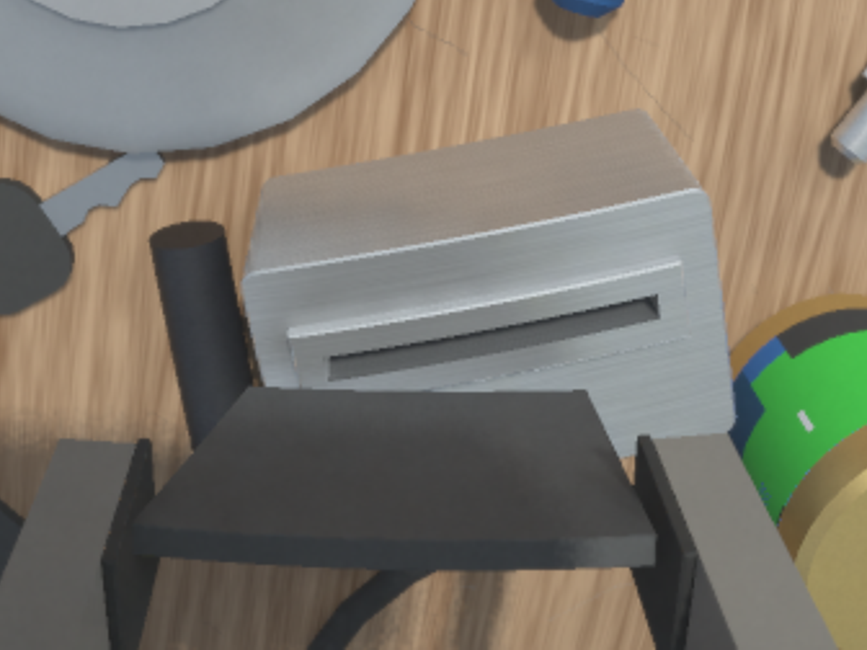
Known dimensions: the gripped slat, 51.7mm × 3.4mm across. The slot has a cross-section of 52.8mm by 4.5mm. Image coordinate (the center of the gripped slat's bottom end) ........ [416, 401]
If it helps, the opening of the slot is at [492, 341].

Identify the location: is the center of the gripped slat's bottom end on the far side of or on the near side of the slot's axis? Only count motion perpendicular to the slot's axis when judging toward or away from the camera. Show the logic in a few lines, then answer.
Leading end at [416, 401], slot at [492, 341]
Gap along the axis ≈ 4.8 mm
Pushed straight in, it lands at [415, 387]
Its miss has a component of 34.2 px to the far side
Scale that way ≈ 5.48 px/mm
Offset = 34.2 / 5.48 = 6.2 mm
Answer: Far side
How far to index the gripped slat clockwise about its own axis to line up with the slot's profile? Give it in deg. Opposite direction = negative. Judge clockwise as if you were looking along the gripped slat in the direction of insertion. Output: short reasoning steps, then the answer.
Across its leading end, its midline runs from [249, 396] to [585, 400]
Matched to the slot, that would run from [251, 425] to [583, 371]
So it's rolled about 11° clockwise
Answer: -11
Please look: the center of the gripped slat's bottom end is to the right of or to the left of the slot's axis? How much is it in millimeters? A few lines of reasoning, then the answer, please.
Leading end at [416, 401], slot at [492, 341]
Gap along the axis ≈ 4.8 mm
Pushed straight in, it lands at [415, 387]
Its miss has a component of 83.0 px left
Scale that way ≈ 6.44 px/mm
Offset = 83.0 / 6.44 = 12.9 mm
Answer: Left, 12.9 mm
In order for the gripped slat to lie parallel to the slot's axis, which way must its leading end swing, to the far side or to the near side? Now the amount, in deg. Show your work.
Leading end at [416, 401]
50 mm back along its center line: [403, 485]
If it were straight, that would be at [432, 591]
The difference has a component of 98.8 px to the near side
At about 6.52 px/mm, that's 98.8 / 6.52 = 15.2 mm
Its back end leans asin(15.2 / 50) = 18° that way, so its leading end points to the far side
Answer: Near side, 18°
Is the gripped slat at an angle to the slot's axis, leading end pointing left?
No
